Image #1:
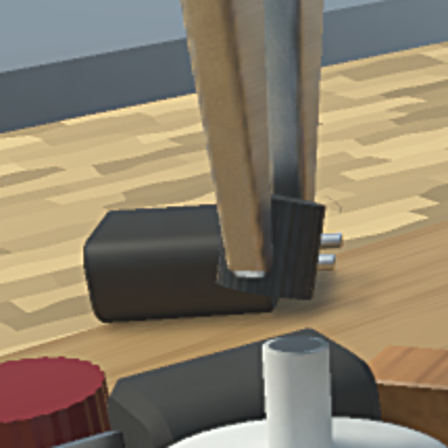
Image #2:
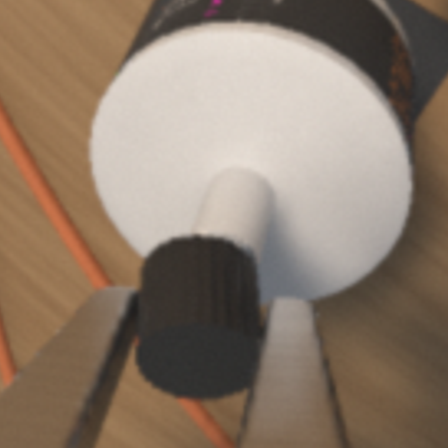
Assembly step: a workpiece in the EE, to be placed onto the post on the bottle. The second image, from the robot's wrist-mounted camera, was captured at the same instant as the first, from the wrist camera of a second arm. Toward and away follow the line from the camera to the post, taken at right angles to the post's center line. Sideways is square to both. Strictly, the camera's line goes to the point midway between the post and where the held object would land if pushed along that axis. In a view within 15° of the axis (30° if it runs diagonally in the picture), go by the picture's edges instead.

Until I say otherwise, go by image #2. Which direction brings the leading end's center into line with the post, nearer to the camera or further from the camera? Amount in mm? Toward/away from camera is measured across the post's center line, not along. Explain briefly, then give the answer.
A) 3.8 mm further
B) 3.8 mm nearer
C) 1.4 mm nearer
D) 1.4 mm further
Image #2: leading end at x=199, y=276, post at x=220, y=261
Image #1: leading end at x=264, y=290, post at x=295, y=344
Let g be the gap along the axis, d the offset away from image #2's camera, and s the offset to the right in image #2
s ≈ -2.0 mm
In image #2 it looks 2.6 mm out along the axis: 0.65 g + 0.76 d + 0.01 s = 2.6
In image #1 it looks 8.4 mm out along the axis: 0.96 g - 0.17 d + 0.22 s = 8.4
Solving: g = 8.5 mm, d = -3.8 mm
Answer: A

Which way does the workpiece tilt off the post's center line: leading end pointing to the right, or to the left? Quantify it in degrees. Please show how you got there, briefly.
Leading end at x=199, y=276
10 mm back along its center line: x=199, y=336
If it were straight, that would be at x=181, y=327
The difference has a component of 19.6 px to the right
At about 8.56 px/mm, that's 19.6 / 8.56 = 2.3 mm
Its rear end leans asin(2.3 / 10) = 13° that way, so its leading end points to the left
Answer: Left, 13 degrees

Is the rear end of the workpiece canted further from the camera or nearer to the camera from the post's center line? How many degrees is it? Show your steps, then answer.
Leading end at x=199, y=276
10 mm back along its center line: x=199, y=336
If it were straight, that would be at x=181, y=327
The difference has a component of 3.7 px further from the camera
At about 5.85 px/mm, that's 3.7 / 5.85 = 0.6 mm
Its rear end leans asin(0.6 / 10) = 3° that way, so its leading end points nearer to the camera
Answer: Further, 3 degrees
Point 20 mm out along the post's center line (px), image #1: x=288, y=216
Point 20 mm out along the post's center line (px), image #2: x=188, y=362
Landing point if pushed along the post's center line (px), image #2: x=212, y=236
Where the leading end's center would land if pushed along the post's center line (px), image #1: x=268, y=344
